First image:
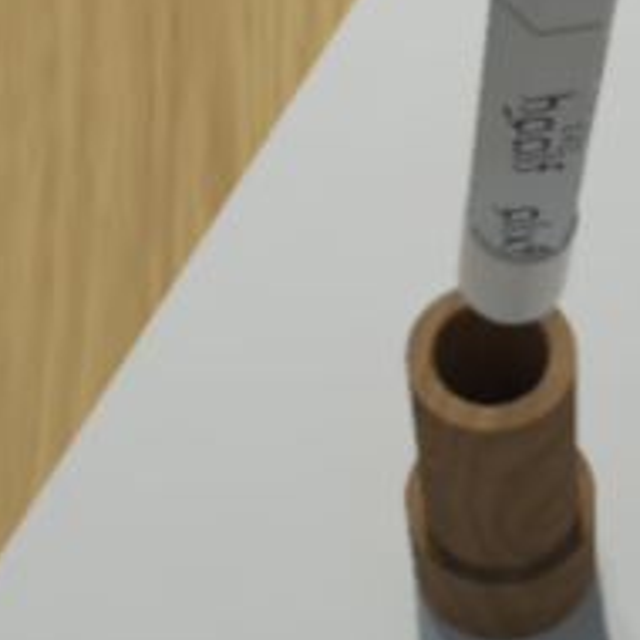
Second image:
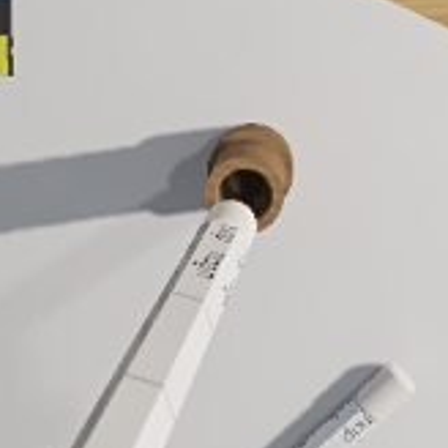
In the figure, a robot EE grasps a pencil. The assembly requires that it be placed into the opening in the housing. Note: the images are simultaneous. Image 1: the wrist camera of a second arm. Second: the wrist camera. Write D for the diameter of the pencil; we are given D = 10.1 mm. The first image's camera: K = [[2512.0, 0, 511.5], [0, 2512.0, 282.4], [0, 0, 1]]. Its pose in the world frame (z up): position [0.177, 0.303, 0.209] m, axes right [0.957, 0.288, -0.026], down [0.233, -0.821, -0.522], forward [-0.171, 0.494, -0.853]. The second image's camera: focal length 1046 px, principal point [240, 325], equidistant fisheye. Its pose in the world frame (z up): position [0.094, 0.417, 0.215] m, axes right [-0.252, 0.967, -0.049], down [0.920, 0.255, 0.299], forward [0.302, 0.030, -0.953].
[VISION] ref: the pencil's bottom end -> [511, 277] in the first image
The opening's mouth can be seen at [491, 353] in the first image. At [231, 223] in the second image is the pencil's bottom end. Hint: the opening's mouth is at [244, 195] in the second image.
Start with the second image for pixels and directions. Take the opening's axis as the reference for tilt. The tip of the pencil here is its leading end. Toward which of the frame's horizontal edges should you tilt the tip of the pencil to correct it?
Toward the bottom edge

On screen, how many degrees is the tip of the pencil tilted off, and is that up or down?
6°, up

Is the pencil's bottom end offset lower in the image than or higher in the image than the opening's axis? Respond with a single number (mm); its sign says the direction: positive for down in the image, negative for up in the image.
+2

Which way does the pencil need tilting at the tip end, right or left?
Left

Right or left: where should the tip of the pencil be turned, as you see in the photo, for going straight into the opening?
left

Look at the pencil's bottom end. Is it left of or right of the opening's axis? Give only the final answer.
left

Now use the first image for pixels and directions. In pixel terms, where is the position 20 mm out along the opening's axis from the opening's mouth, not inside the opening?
[483, 244]

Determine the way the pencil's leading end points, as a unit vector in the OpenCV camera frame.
[-0.07, 0.43, 0.90]

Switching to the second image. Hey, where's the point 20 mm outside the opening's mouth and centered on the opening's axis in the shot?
[239, 214]

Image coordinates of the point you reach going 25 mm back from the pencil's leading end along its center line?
[209, 266]

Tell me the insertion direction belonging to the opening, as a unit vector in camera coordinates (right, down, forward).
[0.05, -0.30, 0.95]

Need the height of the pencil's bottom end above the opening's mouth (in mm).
17

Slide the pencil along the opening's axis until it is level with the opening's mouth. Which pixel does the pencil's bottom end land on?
[236, 207]

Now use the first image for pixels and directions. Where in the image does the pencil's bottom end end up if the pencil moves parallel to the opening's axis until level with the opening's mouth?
[515, 370]

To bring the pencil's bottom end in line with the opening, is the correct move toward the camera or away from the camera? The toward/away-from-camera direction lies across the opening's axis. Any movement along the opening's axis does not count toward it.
away

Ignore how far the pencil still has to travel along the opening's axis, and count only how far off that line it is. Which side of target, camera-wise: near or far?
Near.

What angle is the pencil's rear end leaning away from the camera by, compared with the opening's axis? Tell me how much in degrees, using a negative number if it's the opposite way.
-6

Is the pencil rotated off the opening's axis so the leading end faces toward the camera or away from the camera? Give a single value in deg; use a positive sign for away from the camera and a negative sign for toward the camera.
+6
